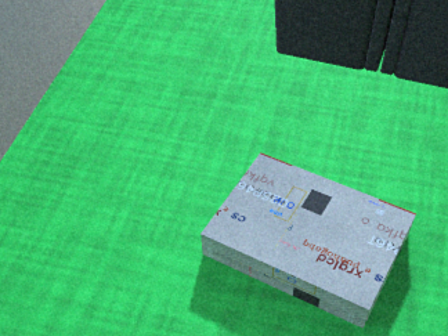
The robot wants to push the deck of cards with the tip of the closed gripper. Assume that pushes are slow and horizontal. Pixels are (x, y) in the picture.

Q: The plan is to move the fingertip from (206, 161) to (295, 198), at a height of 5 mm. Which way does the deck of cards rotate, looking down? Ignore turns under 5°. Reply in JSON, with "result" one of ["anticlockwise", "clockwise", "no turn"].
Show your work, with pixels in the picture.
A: In the picture, it goes mostly right.
The center of mass is at (308, 234). Projected to the push's height, it's at (307, 238).
The push's line passes above the center of mass.
Pushing right, above the center of mass, turns it clockwise.
Answer: {"result": "clockwise"}
